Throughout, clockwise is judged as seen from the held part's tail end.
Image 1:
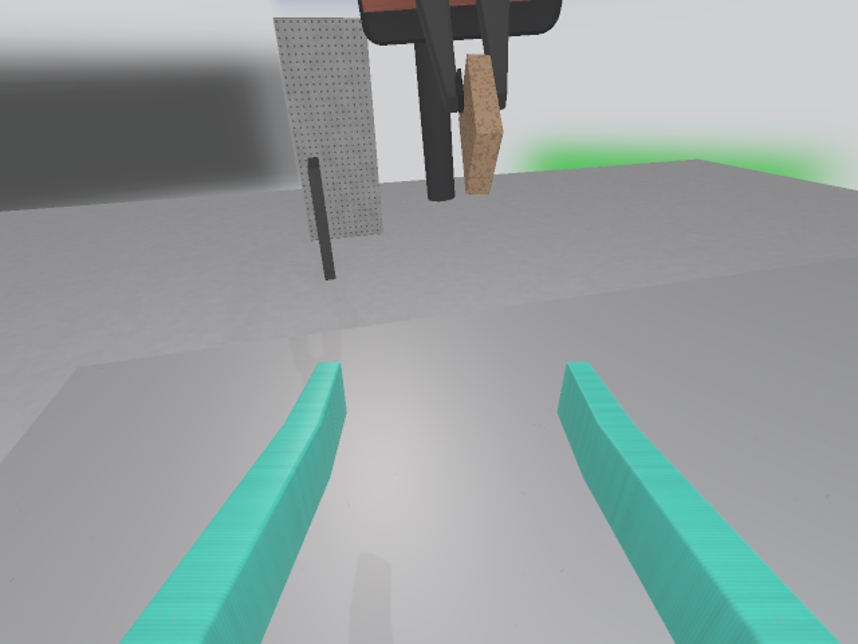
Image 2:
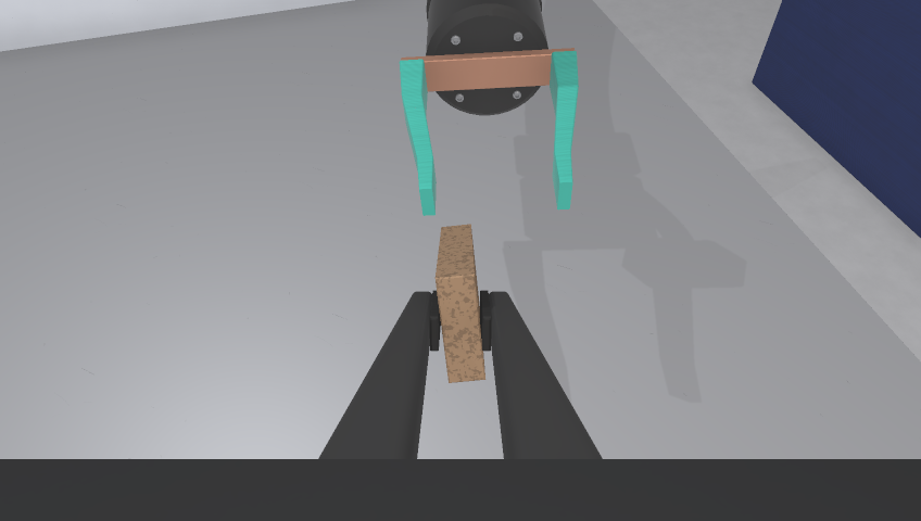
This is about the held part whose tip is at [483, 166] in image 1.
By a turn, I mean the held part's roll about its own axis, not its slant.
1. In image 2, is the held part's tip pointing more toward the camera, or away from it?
Away
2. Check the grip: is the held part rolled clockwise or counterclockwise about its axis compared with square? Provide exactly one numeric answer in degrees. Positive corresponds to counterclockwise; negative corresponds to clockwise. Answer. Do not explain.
6
